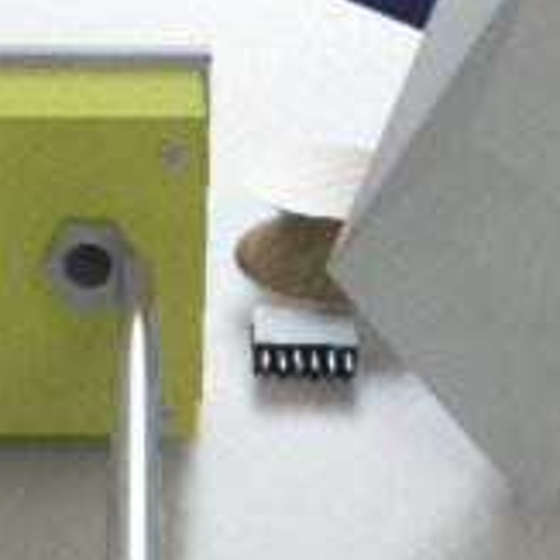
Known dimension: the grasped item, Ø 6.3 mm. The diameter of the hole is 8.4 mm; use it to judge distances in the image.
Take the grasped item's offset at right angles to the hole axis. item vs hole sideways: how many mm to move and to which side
8.0 mm, left
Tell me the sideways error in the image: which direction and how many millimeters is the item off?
Right, 8.0 mm
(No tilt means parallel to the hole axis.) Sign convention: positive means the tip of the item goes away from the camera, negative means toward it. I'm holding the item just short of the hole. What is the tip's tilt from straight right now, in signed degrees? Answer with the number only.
3
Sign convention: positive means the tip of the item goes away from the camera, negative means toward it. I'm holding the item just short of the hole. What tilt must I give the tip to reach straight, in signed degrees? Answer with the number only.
-3
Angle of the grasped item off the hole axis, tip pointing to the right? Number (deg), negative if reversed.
0
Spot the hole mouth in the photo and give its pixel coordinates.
(88, 266)
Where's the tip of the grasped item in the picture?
(135, 271)
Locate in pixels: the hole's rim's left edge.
(63, 265)
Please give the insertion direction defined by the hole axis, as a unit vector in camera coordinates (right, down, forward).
[0.00, -0.43, 0.90]
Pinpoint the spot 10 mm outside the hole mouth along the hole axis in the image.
(86, 292)
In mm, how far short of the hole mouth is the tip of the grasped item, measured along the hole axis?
2.9 mm
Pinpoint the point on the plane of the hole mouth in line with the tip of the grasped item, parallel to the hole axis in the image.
(135, 264)
